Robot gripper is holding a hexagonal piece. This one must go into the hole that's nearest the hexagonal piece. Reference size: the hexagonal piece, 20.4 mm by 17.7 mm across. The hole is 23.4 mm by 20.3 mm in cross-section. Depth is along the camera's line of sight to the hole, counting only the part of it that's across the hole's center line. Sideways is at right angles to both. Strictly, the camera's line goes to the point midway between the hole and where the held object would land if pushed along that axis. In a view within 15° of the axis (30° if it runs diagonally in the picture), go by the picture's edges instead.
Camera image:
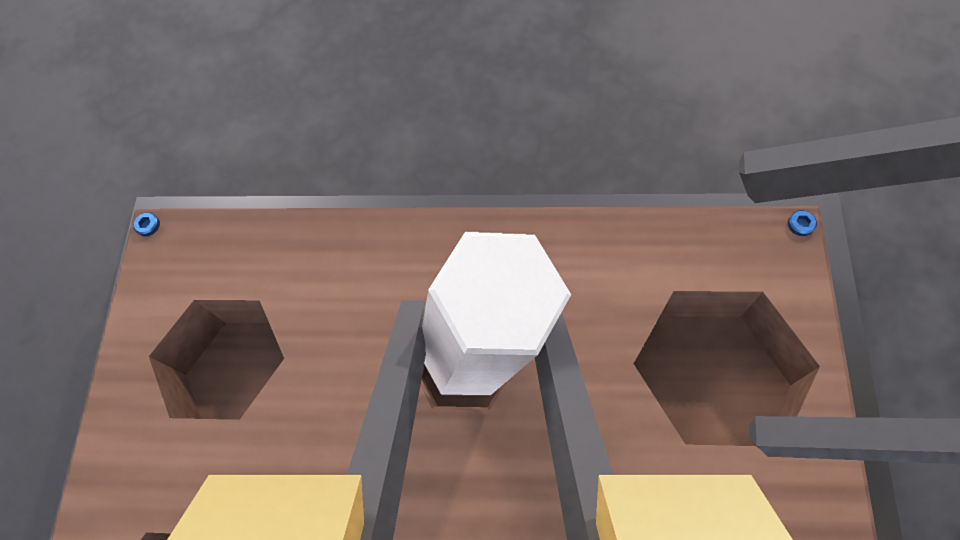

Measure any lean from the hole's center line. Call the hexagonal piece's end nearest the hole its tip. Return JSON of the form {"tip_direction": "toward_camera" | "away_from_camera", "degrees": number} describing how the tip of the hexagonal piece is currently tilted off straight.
{"tip_direction": "away_from_camera", "degrees": 9}

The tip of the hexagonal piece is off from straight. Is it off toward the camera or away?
away

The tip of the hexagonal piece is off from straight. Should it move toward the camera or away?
toward

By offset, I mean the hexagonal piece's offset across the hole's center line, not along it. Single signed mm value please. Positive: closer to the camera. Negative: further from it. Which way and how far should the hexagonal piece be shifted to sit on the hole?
-2

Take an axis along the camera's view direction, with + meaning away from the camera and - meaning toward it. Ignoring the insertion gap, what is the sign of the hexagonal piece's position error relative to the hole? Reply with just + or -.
-

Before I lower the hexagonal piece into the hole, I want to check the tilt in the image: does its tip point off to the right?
No

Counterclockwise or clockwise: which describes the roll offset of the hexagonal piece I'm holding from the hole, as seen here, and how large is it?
Counterclockwise, 2°.

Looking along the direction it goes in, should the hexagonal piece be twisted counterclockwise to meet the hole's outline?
No.

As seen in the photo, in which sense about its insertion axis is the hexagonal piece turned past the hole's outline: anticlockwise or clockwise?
anticlockwise

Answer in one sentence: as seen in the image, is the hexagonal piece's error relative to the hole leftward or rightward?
Its error is rightward.

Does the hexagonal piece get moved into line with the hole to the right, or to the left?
left

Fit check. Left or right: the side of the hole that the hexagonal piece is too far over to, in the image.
Right
